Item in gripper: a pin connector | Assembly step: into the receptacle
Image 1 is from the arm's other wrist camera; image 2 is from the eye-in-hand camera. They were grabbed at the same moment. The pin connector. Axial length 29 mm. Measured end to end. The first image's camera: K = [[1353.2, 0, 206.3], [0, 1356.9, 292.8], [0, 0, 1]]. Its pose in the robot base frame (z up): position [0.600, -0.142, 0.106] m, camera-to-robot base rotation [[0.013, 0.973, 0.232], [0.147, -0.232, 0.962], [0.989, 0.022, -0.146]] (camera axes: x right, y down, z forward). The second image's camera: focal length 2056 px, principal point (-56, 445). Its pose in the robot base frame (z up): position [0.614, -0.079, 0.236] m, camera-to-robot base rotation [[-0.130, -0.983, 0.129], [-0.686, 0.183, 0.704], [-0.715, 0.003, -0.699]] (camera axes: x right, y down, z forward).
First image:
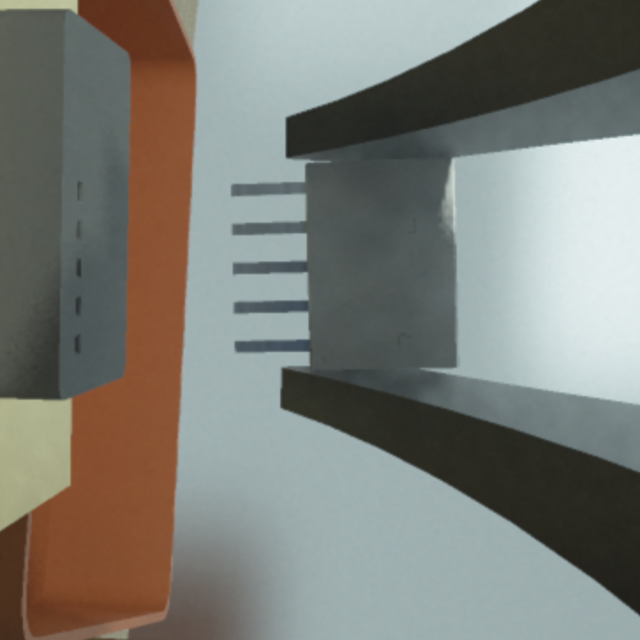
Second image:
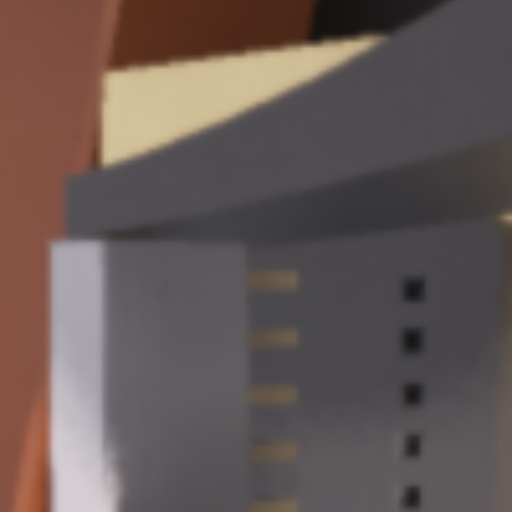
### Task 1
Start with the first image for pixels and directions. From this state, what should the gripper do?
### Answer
Swing the pin connector's tail end 3° toward the bottom of the picture, pivoting on its leading end. Shift the pin connector 1 mm further from the camera. Then push it straight in.

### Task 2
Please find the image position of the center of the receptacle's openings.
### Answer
(78, 268)

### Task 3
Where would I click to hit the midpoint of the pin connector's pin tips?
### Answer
(233, 268)

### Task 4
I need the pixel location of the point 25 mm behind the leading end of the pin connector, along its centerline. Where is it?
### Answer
(427, 263)

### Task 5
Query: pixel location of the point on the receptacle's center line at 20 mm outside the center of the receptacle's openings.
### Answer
(227, 271)

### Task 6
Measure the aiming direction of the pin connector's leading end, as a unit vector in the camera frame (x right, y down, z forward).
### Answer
[-0.99, 0.02, 0.15]

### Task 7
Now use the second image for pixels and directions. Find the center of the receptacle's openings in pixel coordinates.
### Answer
(410, 393)

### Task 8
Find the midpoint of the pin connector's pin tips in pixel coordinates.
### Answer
(289, 394)

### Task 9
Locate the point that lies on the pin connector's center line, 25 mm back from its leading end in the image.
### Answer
(106, 403)

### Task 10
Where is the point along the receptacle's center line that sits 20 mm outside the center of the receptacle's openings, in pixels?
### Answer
(287, 390)

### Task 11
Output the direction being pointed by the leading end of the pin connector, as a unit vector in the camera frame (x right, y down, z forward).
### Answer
[0.72, -0.05, 0.70]

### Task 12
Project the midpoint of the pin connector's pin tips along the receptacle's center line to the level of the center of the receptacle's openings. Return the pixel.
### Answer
(418, 397)

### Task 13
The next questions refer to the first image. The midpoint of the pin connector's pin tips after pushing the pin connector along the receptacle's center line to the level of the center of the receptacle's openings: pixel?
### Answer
(77, 265)
